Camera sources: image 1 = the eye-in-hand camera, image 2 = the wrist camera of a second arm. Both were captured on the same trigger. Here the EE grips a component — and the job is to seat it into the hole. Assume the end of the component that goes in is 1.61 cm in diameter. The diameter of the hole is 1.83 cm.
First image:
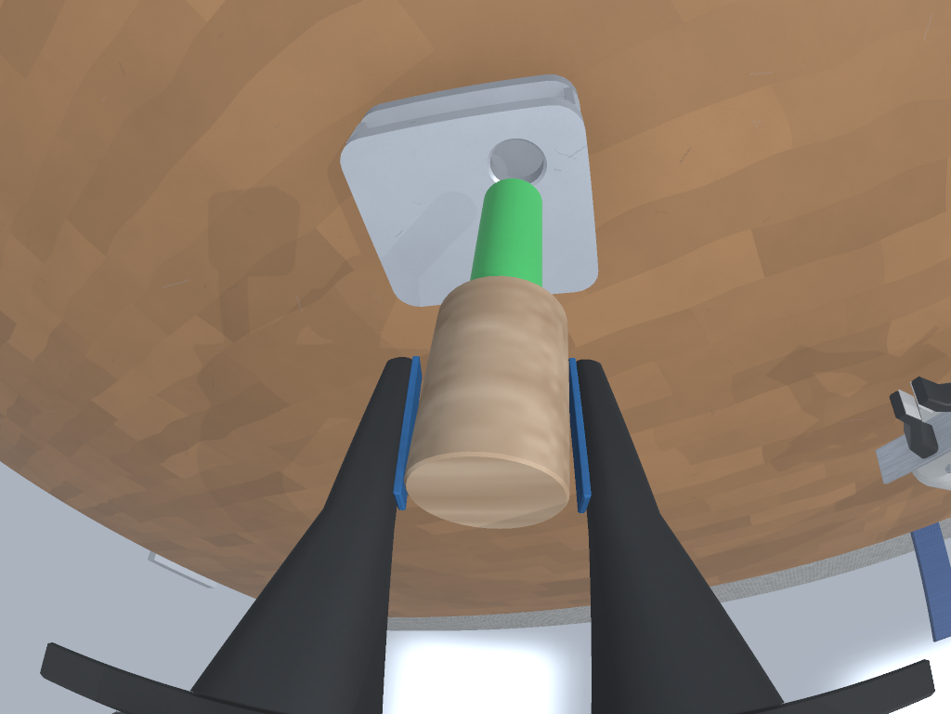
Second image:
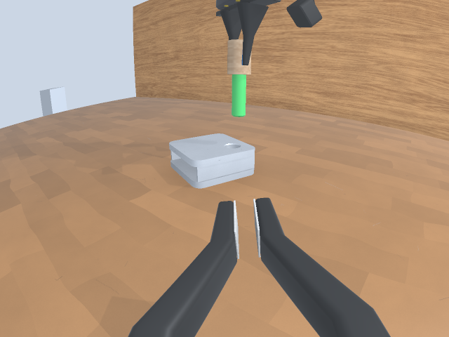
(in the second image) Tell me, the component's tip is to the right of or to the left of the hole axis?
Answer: Right
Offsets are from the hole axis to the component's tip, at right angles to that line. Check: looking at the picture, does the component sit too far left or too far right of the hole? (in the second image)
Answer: Too far right
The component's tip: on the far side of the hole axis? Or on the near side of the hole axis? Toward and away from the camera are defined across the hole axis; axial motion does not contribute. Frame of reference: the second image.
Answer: Far side
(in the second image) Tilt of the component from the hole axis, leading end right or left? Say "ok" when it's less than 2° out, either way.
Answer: ok
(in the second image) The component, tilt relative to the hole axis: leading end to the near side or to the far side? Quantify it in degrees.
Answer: Near side, 1°
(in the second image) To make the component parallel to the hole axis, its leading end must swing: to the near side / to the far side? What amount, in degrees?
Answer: Far side, 1°
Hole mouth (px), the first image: [516, 165]
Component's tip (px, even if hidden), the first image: [513, 200]
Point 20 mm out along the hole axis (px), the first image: [515, 195]
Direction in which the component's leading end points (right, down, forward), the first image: [0.10, -0.75, 0.66]
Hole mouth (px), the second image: [232, 145]
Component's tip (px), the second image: [238, 116]
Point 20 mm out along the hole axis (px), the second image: [232, 129]
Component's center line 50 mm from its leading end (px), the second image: [239, 73]
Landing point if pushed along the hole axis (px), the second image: [238, 145]
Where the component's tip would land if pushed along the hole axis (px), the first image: [516, 144]
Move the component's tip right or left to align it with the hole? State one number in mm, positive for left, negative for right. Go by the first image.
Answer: -1
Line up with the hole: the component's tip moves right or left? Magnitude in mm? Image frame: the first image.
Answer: Right, 1 mm
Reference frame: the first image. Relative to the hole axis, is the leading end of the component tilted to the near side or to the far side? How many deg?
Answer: Far side, 1°
